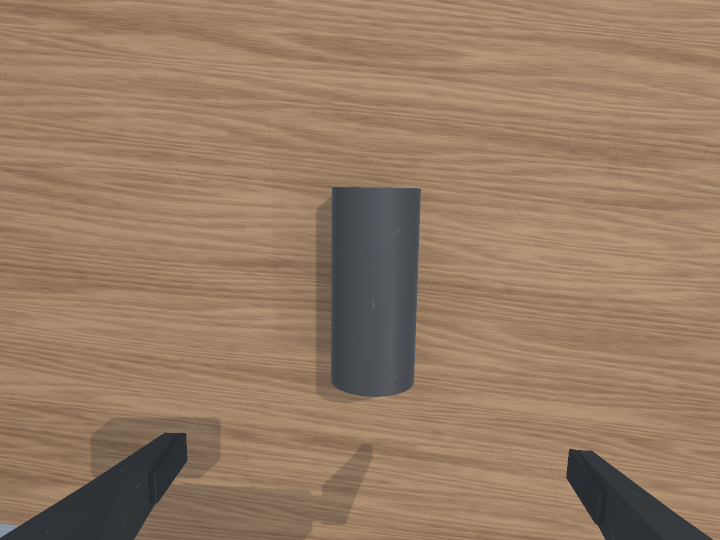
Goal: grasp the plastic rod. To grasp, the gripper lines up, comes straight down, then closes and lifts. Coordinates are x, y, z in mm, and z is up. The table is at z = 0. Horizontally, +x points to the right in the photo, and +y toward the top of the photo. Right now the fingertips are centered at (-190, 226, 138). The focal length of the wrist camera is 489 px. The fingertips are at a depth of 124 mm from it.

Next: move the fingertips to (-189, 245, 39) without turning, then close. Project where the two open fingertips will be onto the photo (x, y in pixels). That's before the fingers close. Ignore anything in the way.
(272, 291) and (488, 297)

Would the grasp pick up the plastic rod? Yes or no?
No

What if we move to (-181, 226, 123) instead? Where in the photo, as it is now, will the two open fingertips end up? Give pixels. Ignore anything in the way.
(238, 419) and (579, 433)
